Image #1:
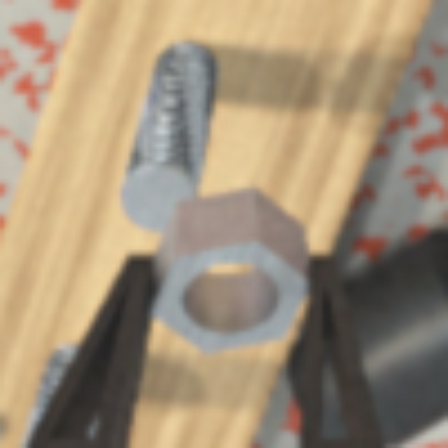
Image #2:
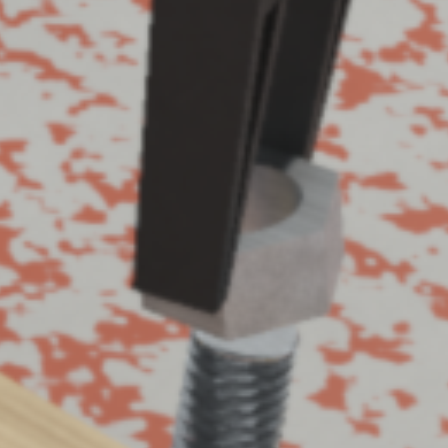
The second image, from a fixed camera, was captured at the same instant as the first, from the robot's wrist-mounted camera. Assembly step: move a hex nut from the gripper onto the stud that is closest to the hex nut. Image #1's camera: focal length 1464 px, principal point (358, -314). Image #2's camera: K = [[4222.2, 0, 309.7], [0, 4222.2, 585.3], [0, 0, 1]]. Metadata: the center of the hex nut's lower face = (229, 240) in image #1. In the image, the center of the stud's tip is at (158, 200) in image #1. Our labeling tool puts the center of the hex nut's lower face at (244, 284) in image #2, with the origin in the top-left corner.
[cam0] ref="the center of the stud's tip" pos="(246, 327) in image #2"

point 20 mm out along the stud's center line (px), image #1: (127, 336)
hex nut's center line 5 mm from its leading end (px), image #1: (230, 282)
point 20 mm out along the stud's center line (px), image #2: (290, 79)
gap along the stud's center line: 8.2 mm
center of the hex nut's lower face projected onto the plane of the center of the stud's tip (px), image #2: (226, 385)
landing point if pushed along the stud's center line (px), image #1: (236, 189)

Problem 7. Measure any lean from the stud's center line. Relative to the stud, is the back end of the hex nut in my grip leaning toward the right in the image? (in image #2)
No

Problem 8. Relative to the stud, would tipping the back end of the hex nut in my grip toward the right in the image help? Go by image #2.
Yes

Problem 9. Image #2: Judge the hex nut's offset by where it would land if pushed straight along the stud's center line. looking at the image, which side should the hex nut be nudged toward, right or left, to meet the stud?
right

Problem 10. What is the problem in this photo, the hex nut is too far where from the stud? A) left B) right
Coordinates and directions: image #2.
A

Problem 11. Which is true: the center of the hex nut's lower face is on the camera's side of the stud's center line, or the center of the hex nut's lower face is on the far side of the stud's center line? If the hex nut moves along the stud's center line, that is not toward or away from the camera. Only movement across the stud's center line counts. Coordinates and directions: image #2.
camera's side

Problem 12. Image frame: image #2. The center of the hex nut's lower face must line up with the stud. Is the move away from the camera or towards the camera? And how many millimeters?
8.0 mm away

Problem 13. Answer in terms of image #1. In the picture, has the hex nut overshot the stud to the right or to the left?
It has overshot to the right.

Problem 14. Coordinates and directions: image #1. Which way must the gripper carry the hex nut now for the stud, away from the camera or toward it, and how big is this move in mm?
Away from the camera, 2.7 mm.

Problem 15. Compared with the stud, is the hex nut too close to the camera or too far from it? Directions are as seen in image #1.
Too close
